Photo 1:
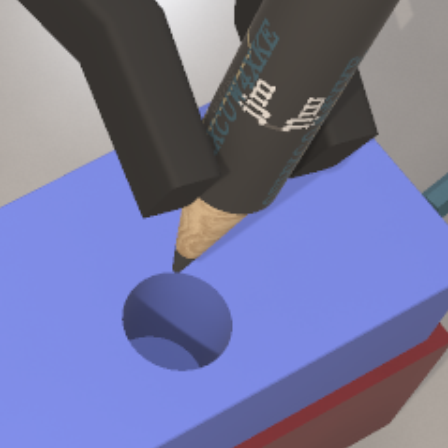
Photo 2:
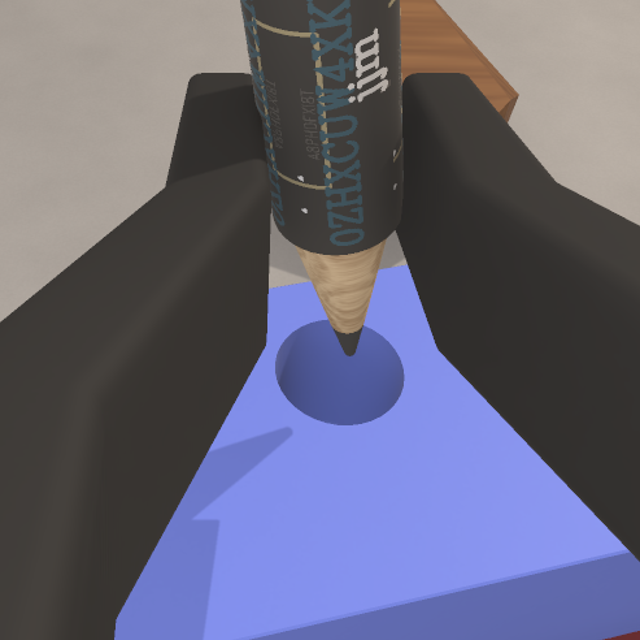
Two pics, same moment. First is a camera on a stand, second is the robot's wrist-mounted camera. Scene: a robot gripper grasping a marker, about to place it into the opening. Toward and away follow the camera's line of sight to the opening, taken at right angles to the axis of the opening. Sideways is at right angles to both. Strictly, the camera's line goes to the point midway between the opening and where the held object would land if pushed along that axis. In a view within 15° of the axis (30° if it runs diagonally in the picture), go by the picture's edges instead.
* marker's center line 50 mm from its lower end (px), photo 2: (328, 99)
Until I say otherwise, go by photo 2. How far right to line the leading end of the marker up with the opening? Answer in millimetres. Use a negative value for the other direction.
-1.2
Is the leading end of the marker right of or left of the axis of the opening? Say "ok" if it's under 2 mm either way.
ok
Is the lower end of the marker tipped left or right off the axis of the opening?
right
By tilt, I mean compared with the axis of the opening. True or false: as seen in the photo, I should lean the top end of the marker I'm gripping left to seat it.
False
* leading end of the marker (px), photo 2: (349, 351)
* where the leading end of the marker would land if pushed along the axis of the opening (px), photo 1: (166, 296)
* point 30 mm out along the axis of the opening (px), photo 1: (205, 247)
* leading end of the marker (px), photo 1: (176, 269)
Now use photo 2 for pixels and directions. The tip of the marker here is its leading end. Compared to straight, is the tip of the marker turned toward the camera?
No
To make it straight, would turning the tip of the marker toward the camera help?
Yes
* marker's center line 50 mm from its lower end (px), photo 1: (267, 108)
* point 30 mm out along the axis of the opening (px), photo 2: (358, 242)
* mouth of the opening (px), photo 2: (339, 369)
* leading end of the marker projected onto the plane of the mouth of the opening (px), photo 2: (342, 397)
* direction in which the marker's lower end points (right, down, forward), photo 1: [-0.10, 0.54, 0.84]
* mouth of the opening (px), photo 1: (177, 320)
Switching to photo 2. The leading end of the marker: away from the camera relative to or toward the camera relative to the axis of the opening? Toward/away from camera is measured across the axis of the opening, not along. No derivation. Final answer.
toward
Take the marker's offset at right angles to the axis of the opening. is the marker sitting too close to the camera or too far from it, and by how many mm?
too close to the camera, 5.2 mm
